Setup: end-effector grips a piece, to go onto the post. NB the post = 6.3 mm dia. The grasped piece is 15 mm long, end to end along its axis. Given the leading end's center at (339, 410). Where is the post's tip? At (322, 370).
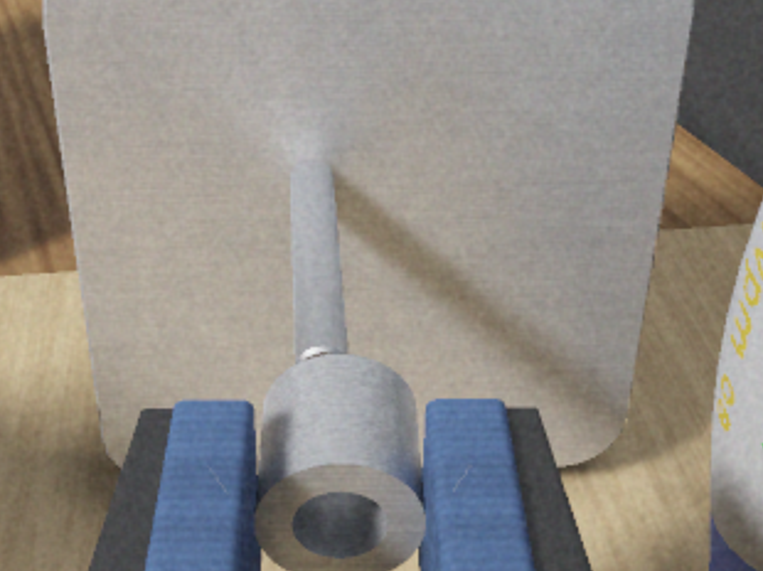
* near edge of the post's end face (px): (321, 352)
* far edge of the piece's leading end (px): (343, 465)
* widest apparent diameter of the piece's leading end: 153 px
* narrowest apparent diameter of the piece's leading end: 113 px
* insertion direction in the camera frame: [-0.07, -0.48, 0.87]
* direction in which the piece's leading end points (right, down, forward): [-0.01, -0.48, 0.88]
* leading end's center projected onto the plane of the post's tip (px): (336, 363)
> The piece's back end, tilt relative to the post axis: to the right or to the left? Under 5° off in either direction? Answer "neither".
neither
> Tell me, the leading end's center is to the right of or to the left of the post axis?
right
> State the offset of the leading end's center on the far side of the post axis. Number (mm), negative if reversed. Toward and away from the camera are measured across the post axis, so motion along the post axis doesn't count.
-0.9
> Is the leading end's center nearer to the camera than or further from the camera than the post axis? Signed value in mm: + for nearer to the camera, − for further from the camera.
0.9
